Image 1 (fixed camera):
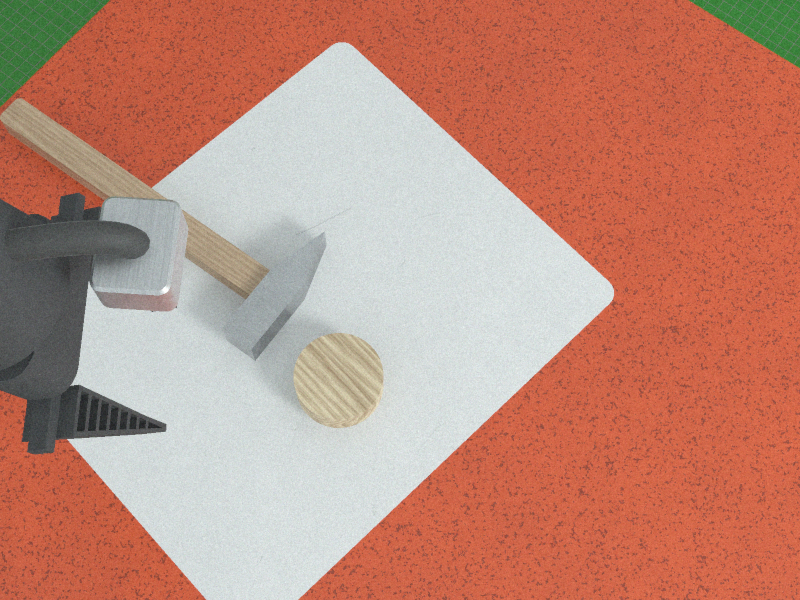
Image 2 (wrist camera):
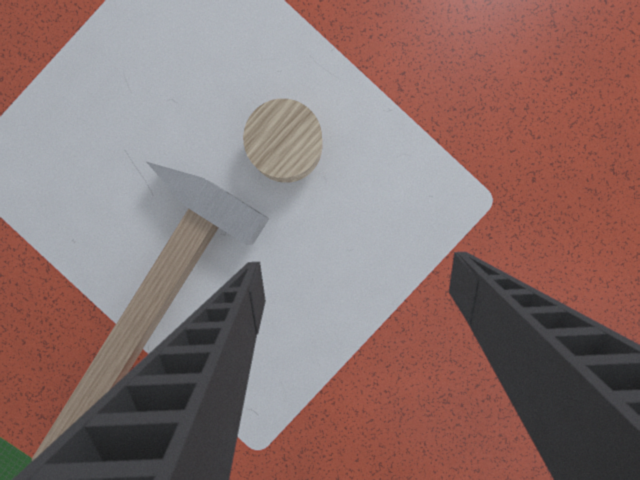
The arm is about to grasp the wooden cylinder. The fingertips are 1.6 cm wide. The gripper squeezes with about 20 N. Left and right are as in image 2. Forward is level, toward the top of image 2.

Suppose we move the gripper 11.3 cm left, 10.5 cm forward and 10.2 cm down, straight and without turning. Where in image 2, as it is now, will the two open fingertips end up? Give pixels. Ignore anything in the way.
(116, 98) and (214, 93)

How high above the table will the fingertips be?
5.6 cm

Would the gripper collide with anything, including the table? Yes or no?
No

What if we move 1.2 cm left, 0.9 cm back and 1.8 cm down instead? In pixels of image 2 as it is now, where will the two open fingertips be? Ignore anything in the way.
(241, 298) and (403, 290)

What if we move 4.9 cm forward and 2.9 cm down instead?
(275, 158) and (425, 151)
